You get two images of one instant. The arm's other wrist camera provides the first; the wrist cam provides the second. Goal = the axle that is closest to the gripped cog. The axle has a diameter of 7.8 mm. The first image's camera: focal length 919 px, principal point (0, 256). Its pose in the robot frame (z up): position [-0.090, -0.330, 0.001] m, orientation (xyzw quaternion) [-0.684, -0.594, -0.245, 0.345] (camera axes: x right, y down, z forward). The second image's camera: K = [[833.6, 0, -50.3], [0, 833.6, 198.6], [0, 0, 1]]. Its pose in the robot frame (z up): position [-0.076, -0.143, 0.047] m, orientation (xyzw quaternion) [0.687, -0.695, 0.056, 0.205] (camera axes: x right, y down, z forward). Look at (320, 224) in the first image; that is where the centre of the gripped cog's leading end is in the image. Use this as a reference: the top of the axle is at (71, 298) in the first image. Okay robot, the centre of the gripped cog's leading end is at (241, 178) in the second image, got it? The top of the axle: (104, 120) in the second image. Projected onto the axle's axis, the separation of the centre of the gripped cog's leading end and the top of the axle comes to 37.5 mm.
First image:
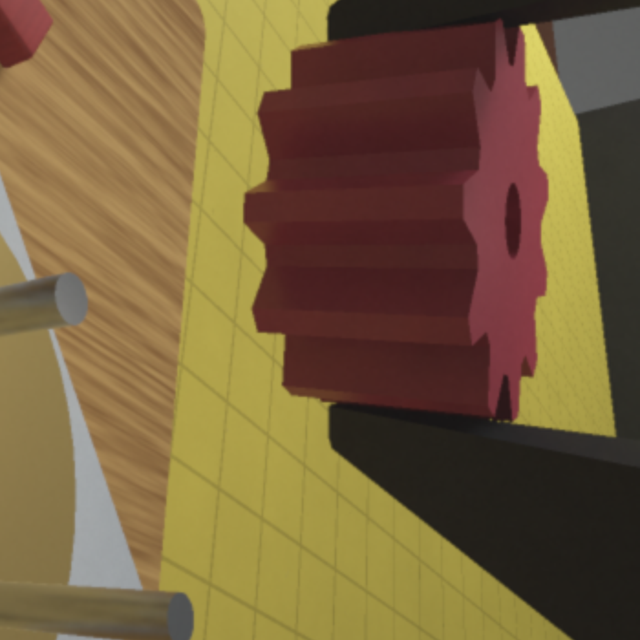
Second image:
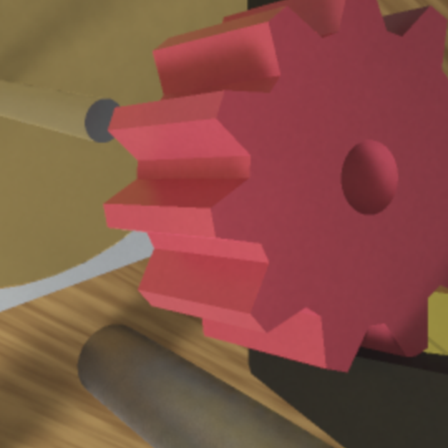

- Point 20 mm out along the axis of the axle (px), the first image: (192, 275)
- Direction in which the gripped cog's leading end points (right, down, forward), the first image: [-0.77, -0.01, 0.64]
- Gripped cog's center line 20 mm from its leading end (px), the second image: (363, 177)
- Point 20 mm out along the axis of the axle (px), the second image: (173, 136)
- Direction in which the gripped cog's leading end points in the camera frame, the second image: [-0.35, -0.02, 0.94]
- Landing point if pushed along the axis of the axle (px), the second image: (95, 139)
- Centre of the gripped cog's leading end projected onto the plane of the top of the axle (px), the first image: (73, 276)
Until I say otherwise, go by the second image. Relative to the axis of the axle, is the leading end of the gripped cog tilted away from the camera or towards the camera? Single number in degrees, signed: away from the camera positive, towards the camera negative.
3
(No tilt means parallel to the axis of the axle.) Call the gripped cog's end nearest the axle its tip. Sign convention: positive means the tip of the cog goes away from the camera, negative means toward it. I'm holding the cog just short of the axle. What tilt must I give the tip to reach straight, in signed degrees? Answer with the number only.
-3
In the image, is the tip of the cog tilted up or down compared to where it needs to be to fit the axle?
down
